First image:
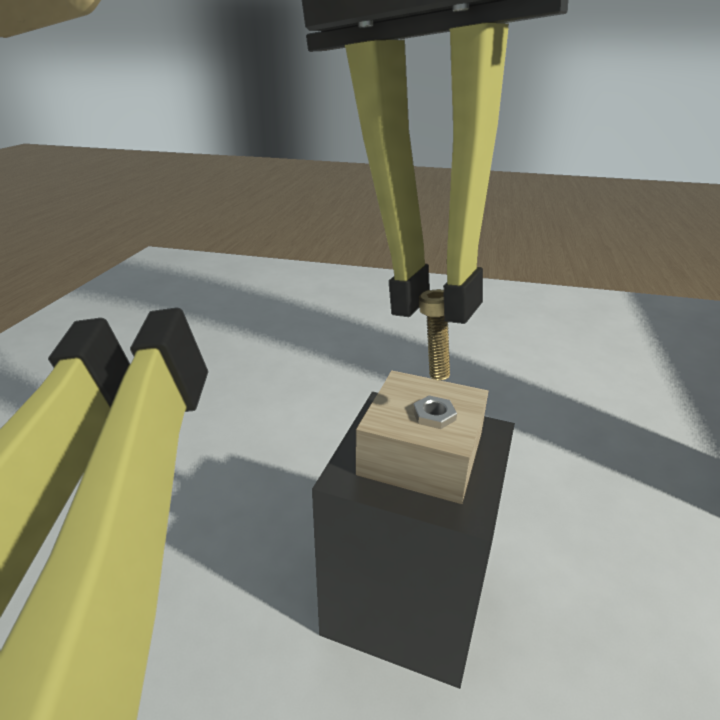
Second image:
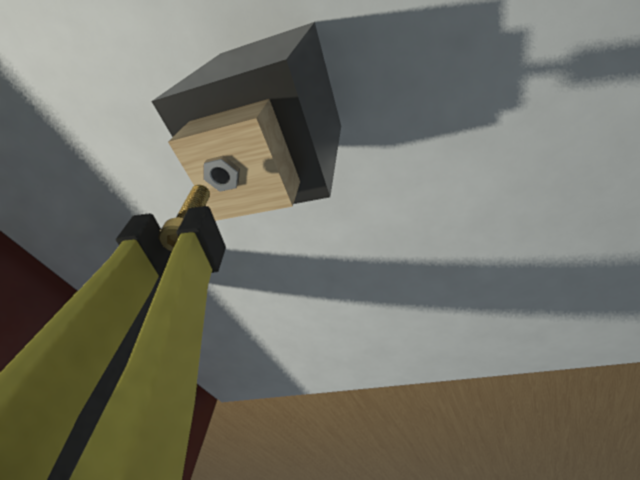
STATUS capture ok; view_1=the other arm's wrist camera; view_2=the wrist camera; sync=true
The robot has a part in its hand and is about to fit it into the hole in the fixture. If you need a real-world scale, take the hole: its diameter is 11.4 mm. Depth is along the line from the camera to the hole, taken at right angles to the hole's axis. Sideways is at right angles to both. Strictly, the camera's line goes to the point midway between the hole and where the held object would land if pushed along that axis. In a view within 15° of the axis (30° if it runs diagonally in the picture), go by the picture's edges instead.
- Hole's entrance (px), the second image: [220, 176]
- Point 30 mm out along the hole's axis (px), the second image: [200, 205]
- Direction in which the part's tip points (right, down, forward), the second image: [-0.02, -0.63, 0.78]
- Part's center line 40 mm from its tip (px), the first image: [436, 297]
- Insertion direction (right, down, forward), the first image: [-0.01, 0.85, 0.52]

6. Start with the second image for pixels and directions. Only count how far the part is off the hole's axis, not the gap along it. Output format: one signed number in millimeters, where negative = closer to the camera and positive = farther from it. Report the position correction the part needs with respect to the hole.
1.2

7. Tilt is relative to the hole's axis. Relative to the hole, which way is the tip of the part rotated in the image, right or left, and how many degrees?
Left, 4 degrees

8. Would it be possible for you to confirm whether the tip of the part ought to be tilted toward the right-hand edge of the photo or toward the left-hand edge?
It ought to be tilted toward the right-hand edge.
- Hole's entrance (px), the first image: [435, 407]
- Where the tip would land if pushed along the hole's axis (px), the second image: [215, 171]

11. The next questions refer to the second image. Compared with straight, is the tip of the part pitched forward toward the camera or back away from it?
The tip is pitched back away from the camera.

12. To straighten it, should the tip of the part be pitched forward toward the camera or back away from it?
The tip should be pitched forward toward the camera.
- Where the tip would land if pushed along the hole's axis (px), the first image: [435, 412]
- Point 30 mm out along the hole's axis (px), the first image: [440, 357]
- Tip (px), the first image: [439, 375]
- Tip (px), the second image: [201, 192]
